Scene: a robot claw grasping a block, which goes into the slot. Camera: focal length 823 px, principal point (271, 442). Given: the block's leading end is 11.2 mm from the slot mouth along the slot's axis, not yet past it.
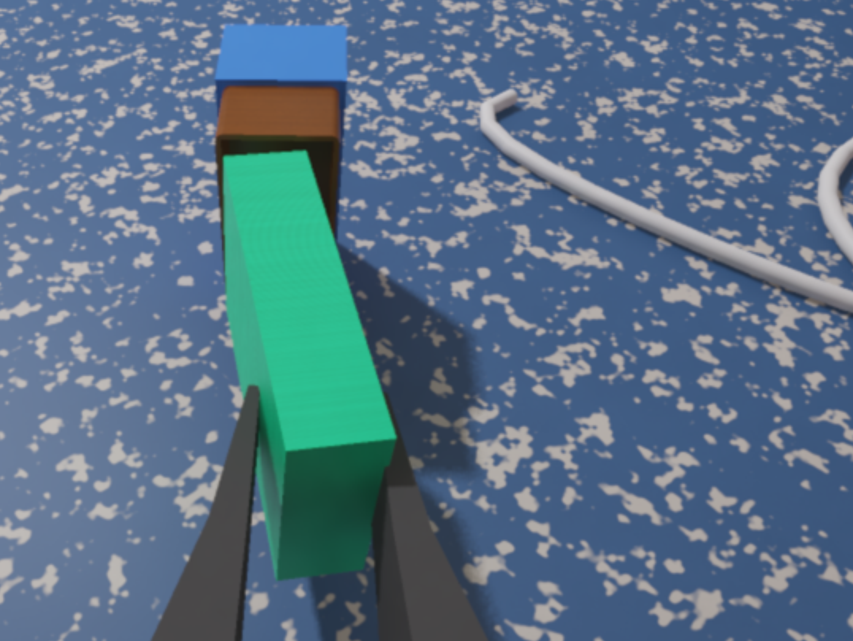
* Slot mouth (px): (277, 234)
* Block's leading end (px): (262, 236)
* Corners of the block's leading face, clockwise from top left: (223, 156), (305, 150), (295, 301), (226, 307)
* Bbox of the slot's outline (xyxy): [220, 139, 333, 312]
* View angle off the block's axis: 40°
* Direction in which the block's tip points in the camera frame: [-0.16, -0.79, 0.59]
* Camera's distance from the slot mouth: 20.7 cm
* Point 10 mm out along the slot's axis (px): (275, 261)
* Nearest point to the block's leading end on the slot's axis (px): (275, 264)
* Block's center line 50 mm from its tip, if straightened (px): (248, 401)
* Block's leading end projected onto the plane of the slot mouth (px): (265, 206)
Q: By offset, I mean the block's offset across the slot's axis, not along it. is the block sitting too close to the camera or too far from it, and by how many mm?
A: too close to the camera, 7.8 mm
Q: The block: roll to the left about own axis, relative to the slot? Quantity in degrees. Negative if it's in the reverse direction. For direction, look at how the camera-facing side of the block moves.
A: -2
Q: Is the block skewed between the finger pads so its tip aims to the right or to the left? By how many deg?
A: Left, 12°
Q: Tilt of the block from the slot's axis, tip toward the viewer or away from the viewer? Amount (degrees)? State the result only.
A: Toward, 1°
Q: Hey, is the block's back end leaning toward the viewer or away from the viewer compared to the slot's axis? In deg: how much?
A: Away, 1°
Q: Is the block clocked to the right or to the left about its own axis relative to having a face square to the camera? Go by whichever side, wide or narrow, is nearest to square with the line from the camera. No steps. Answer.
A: Right
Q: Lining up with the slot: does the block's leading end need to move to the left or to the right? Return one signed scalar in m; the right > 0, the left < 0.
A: +0.0035
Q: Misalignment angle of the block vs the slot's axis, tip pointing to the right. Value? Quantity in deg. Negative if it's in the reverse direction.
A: -12
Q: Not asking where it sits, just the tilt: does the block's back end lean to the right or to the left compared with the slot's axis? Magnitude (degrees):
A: Right, 12°
